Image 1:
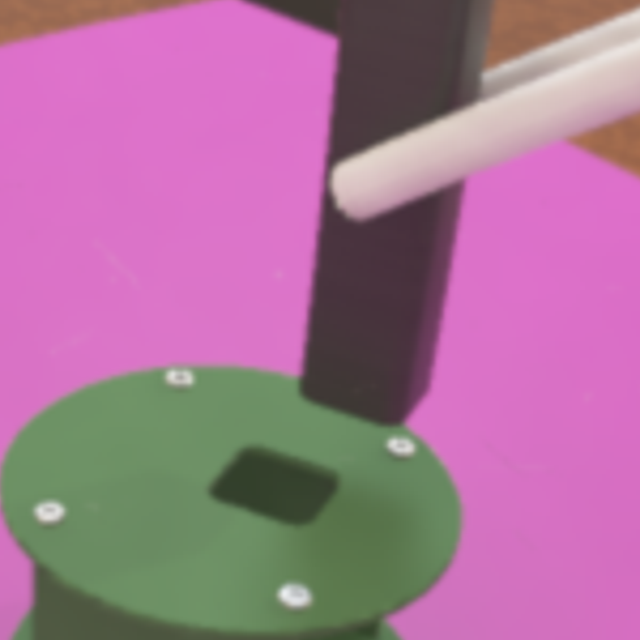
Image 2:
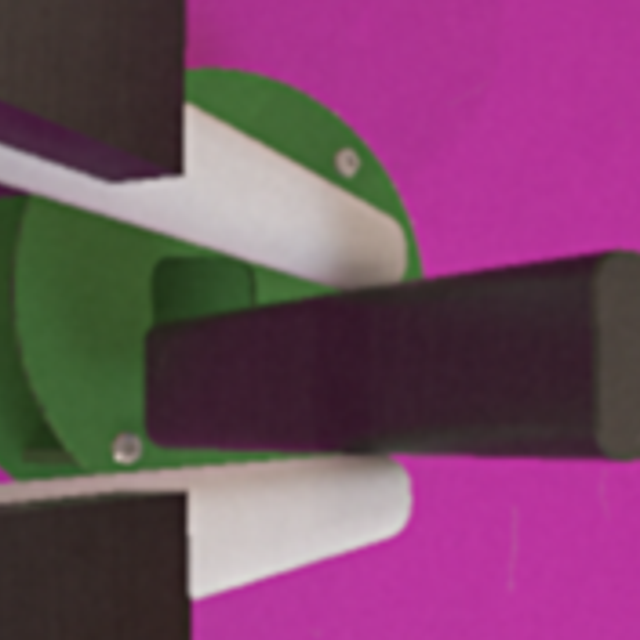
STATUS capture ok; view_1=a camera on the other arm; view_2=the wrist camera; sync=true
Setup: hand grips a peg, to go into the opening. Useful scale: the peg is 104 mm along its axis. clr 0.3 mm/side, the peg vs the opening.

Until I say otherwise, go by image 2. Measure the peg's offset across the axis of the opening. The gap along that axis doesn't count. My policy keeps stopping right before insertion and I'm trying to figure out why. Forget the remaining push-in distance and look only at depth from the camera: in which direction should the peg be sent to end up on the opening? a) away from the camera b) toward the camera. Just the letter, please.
a

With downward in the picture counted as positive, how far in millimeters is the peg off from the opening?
+12.5 mm
